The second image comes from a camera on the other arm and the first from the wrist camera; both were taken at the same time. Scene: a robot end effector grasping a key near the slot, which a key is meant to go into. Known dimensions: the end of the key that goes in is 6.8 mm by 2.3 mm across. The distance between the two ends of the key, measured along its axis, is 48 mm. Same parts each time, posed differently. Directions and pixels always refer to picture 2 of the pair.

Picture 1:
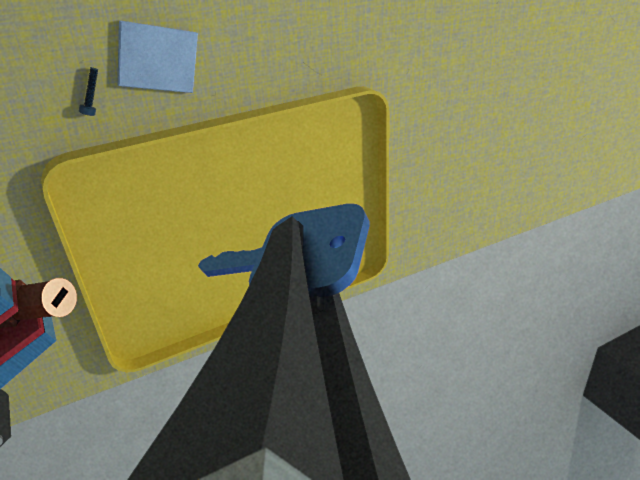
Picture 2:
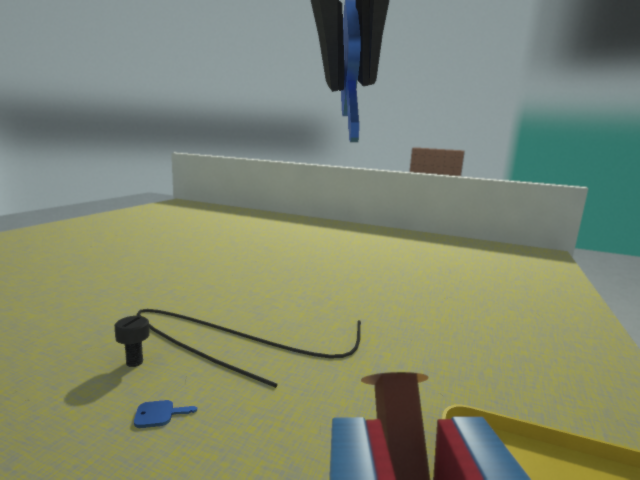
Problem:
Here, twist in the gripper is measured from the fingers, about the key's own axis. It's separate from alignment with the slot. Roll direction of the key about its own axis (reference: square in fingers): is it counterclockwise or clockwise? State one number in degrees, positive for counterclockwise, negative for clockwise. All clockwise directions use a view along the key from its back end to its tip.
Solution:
1

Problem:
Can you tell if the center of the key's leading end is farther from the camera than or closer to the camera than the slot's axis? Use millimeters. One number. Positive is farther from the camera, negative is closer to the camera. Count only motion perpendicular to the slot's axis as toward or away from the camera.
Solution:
0.2
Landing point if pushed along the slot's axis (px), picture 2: (371, 380)

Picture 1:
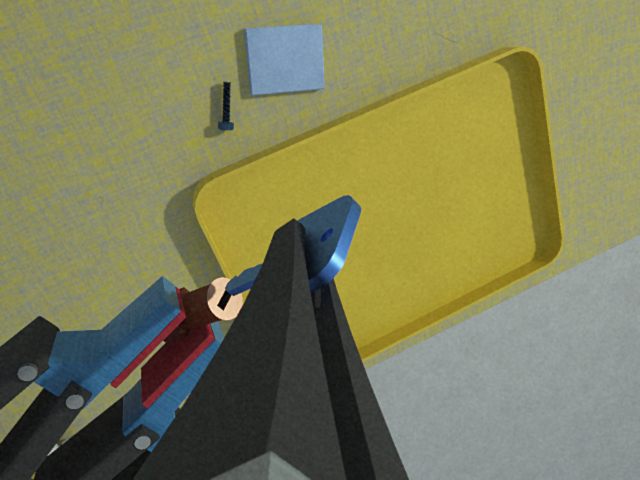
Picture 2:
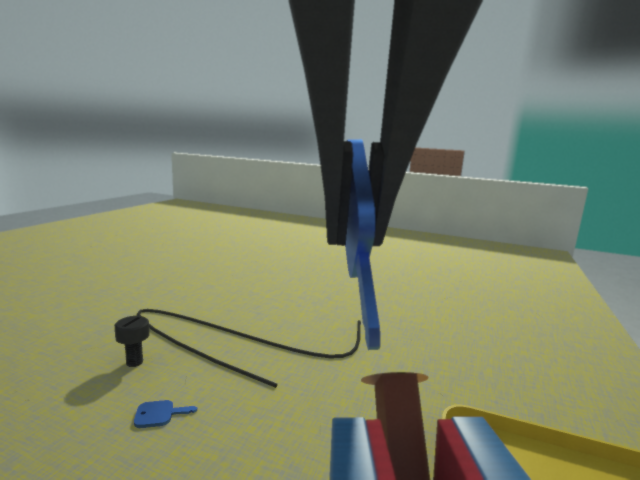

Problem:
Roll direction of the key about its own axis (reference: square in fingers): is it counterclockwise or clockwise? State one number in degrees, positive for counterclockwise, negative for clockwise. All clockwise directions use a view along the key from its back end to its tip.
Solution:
0

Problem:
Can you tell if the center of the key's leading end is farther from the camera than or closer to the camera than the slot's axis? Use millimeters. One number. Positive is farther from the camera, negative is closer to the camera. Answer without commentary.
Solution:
-0.6
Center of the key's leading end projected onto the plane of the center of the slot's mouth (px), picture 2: (376, 379)

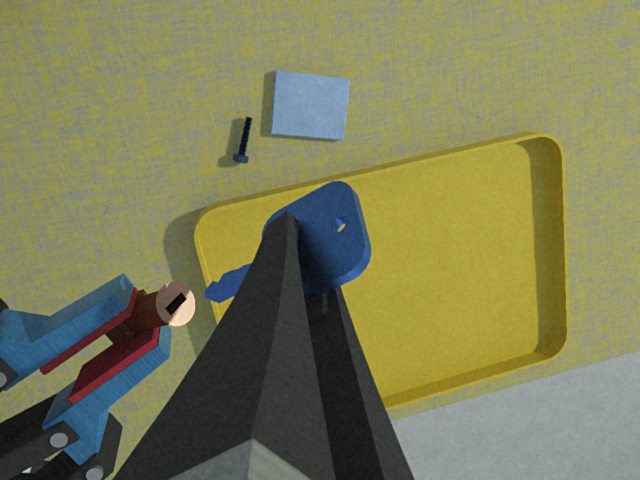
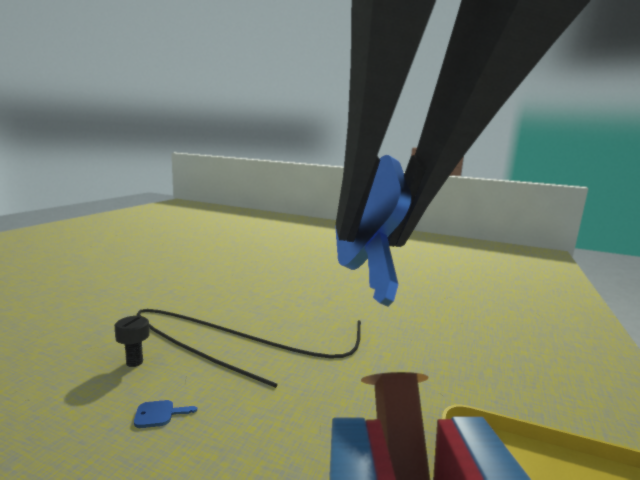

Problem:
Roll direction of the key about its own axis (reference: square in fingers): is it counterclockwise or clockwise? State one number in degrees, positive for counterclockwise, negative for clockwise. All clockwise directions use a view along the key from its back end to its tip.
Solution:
19

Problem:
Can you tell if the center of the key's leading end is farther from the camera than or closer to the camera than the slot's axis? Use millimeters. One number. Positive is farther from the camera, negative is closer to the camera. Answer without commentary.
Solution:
-0.1
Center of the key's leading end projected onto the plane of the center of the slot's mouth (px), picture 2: (394, 379)

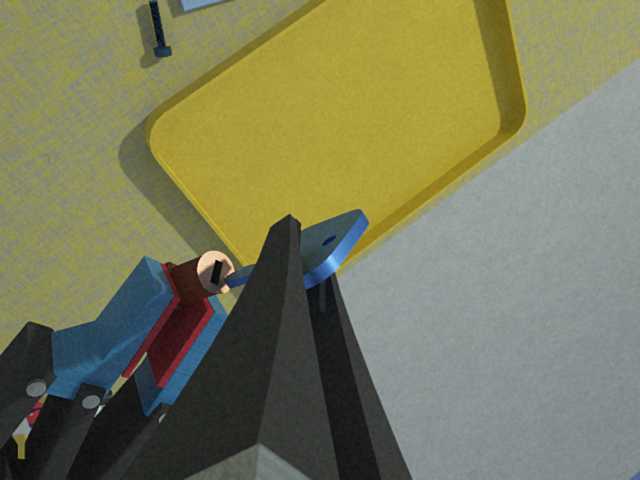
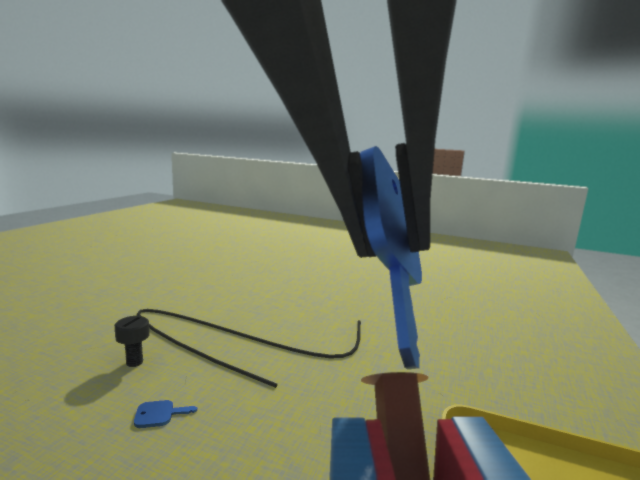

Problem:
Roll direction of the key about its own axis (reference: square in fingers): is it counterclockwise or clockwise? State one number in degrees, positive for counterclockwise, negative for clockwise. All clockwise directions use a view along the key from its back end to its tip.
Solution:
-13

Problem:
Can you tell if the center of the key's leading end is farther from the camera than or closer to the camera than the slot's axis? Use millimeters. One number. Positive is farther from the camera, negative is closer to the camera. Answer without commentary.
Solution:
-0.9
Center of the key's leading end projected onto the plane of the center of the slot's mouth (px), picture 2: (413, 377)
